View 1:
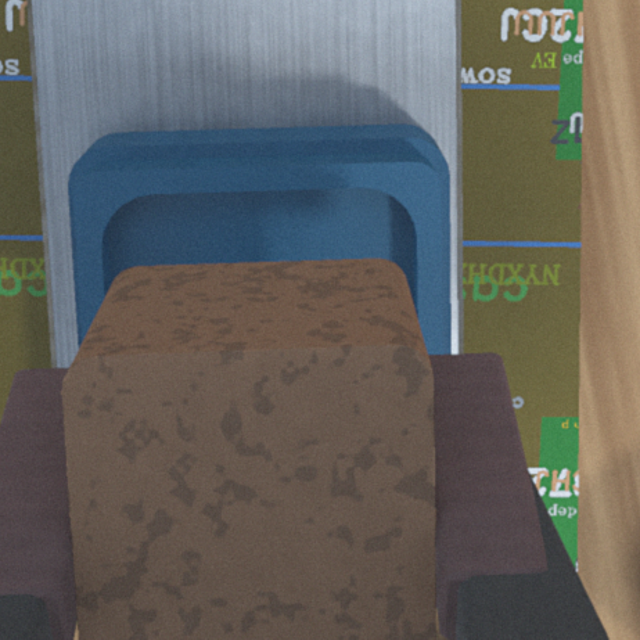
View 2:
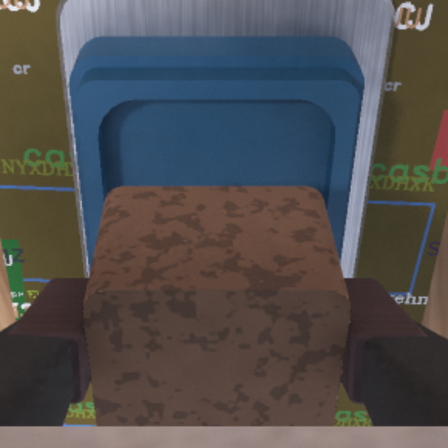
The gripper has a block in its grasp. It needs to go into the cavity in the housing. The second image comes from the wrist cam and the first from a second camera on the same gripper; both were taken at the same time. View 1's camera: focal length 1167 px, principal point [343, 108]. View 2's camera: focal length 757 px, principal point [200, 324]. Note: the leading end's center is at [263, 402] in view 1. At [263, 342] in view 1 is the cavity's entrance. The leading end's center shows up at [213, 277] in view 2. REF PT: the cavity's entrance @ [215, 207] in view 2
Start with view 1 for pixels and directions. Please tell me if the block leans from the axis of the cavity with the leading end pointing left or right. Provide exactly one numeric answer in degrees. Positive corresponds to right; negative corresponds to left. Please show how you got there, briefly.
Leading end at [263, 402]
20 mm back along its center line: [256, 486]
If it were straight, that would be at [256, 486]
The difference has a component of 0.5 px right
At about 10.13 px/mm, that's 0.5 / 10.13 = 0.0 mm
Its tail end leans asin(0.0 / 20) = 0° that way
Final answer: 0
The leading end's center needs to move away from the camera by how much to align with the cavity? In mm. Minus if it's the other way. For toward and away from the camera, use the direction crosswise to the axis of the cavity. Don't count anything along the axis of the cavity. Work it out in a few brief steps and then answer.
View 1: leading end at [263, 402], cavity at [263, 342]
View 2: leading end at [213, 277], cavity at [215, 207]
Let g be the gap along the axis, d the offset away from view 1's camera, and s the offset to the right in view 1
s ≈ 0.6 mm
In view 1 it looks 6.8 mm out along the axis: 0.36 g + 0.93 d - 0.01 s = 6.8
In view 2 it looks 11.4 mm out along the axis: 0.49 g - 0.86 d - 0.14 s = 11.4
Solving: g = 21.6 mm, d = -1.0 mm
Final answer: 1.0
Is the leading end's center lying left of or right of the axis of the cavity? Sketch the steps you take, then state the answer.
Leading end at [263, 402], cavity at [263, 342]
Gap along the axis ≈ 21.7 mm
Pushed straight in, it lands at [268, 335]
Its miss has a component of 4.6 px right
Scale that way ≈ 7.47 px/mm
Offset = 4.6 / 7.47 = 0.6 mm
Final answer: Right
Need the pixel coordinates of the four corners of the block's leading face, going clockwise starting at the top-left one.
[108, 267], [406, 257], [410, 531], [124, 543]
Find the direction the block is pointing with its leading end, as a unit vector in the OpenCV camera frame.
[-0.04, -0.17, 0.99]
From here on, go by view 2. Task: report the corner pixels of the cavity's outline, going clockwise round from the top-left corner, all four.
[94, 99], [340, 99], [316, 297], [112, 297]
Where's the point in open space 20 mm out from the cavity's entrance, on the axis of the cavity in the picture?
[217, 267]
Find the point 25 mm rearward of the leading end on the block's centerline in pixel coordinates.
[215, 380]
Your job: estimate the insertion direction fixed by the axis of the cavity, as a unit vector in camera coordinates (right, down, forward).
[0.00, -0.62, 0.79]
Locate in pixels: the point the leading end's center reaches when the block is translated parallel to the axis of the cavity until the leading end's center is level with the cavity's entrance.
[211, 211]
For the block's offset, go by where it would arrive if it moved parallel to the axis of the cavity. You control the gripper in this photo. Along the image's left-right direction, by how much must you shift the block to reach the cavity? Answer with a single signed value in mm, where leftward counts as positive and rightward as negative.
-0.8 mm
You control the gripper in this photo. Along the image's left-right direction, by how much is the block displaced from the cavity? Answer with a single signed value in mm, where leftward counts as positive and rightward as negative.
+0.8 mm
